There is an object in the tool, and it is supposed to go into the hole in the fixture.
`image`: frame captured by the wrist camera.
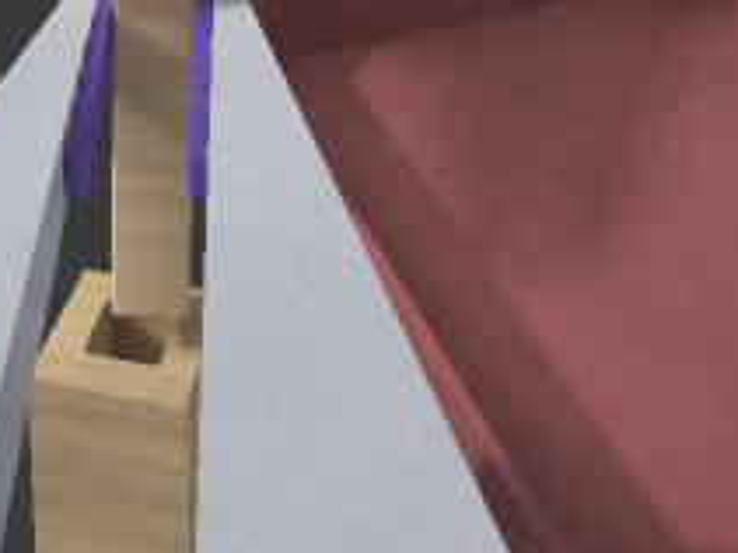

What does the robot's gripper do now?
Tilt the object's rear end 5° towards the camera, pivoting on its tip. Turn it 13° clockwise, as seen from its rear end. Move the object 2 mm left. Then guide it straight in.

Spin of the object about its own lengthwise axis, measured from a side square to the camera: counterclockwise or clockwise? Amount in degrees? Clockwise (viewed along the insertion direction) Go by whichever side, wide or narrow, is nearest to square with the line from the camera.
clockwise, 3°
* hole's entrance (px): (132, 331)
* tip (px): (151, 296)
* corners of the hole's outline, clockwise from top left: (108, 298), (181, 311), (158, 367), (81, 352)
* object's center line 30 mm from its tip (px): (155, 69)
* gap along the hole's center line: 5 mm
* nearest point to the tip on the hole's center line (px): (132, 298)
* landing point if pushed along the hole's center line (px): (152, 328)
